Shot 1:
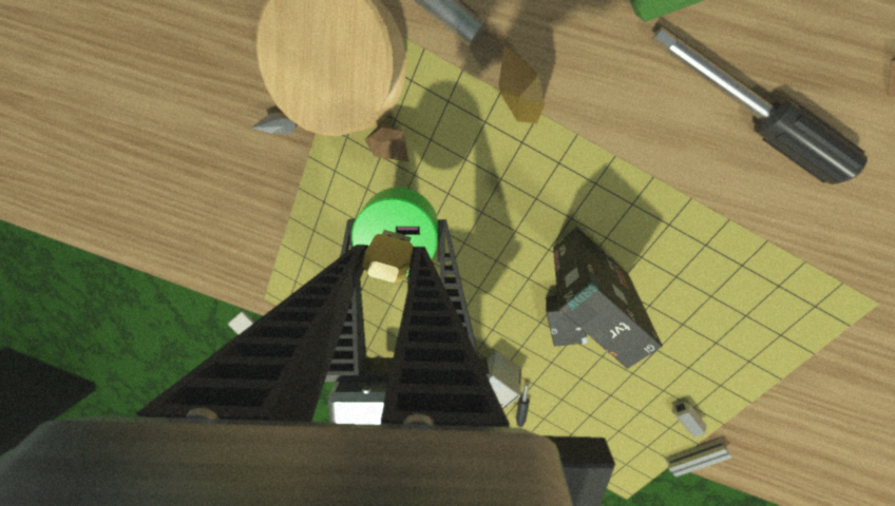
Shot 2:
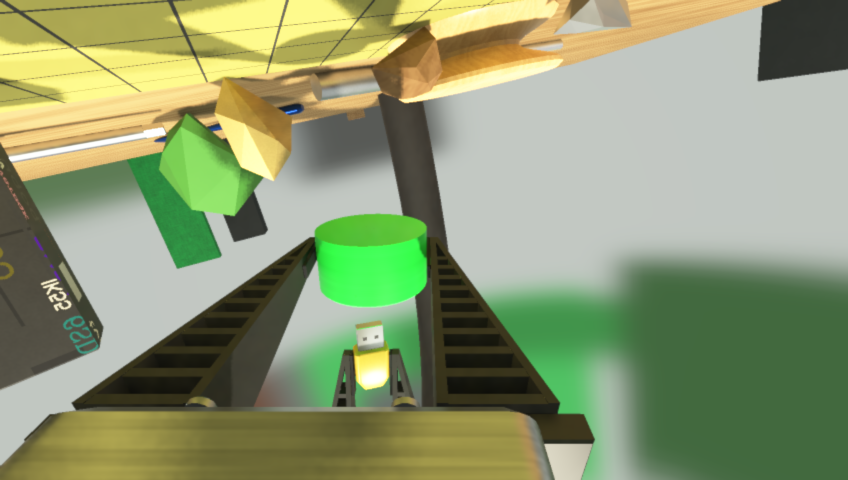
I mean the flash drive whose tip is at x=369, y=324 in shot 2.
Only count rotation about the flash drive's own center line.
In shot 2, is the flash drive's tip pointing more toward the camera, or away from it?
toward
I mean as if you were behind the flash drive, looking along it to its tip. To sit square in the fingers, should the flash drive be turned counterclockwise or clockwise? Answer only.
counterclockwise
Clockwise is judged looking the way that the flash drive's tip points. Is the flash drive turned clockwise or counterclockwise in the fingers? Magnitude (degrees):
clockwise, 15.4°
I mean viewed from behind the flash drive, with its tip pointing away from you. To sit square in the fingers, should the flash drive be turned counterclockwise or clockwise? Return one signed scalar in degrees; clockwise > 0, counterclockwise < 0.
-15.4
